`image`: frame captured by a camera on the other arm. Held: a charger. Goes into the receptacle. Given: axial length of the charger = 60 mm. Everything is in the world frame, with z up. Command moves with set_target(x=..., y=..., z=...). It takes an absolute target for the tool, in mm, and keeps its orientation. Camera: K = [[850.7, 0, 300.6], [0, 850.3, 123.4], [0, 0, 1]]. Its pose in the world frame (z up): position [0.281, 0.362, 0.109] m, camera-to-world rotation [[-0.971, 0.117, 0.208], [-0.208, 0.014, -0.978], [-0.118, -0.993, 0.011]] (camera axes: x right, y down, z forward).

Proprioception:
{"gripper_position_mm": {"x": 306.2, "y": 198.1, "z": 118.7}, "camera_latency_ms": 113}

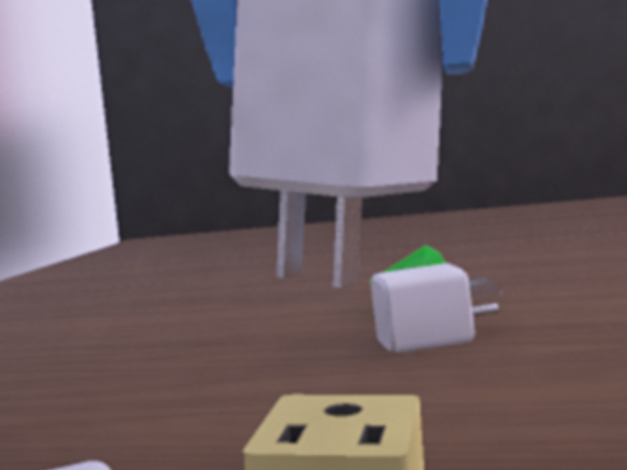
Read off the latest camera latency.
113 ms

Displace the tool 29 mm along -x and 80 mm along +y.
set_target(x=277.2, y=278.1, z=118.7)

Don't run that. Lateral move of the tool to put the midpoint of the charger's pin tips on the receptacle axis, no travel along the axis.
set_target(x=301.4, y=226.1, z=118.5)
